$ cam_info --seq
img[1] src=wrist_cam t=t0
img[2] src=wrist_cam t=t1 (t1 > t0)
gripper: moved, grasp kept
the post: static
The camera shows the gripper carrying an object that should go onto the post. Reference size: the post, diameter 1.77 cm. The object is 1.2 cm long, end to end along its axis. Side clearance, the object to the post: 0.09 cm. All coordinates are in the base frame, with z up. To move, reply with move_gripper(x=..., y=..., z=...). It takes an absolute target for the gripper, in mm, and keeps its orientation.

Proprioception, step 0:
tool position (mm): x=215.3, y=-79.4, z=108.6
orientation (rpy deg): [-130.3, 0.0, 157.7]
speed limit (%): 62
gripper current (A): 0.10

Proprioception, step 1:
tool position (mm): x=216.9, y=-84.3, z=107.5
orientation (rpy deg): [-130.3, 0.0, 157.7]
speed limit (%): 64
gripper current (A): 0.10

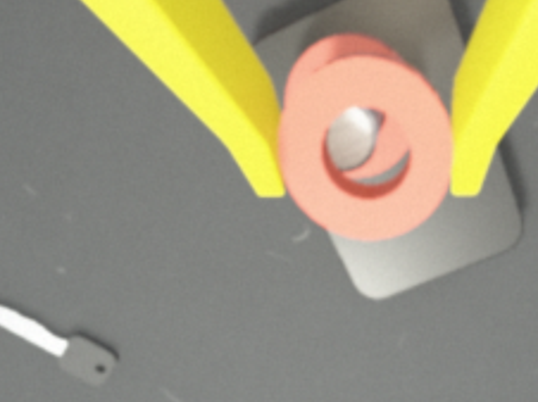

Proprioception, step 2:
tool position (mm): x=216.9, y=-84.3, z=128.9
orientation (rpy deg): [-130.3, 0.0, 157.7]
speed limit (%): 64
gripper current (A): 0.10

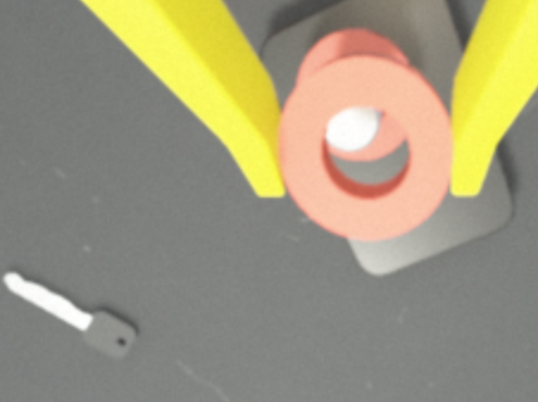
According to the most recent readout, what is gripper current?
0.10 A
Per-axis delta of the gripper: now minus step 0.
x=1.6, y=-4.9, z=20.3
